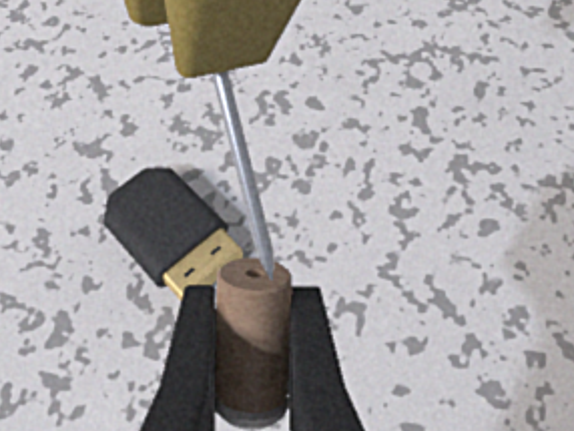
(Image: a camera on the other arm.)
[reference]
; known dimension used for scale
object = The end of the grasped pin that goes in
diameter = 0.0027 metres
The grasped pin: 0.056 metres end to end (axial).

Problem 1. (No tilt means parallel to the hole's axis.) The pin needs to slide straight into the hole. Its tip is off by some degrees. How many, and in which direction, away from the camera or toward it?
18 degrees, toward the camera.
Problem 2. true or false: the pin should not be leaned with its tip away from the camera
false
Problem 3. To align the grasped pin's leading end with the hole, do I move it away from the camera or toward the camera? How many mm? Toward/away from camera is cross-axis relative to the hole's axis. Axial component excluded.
away, 6.1 mm
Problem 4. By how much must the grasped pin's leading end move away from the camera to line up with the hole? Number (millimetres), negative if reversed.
6.1
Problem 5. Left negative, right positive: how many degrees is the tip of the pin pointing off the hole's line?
16°
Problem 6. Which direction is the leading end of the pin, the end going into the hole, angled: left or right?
right
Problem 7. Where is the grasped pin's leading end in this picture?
[272, 279]
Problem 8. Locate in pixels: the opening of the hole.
[254, 273]
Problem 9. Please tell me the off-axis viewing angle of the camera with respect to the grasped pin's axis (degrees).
82°
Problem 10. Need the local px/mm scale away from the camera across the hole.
2.9
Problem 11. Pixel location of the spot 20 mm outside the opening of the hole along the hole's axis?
[258, 153]
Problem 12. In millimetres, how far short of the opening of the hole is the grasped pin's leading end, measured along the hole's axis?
2.1 mm
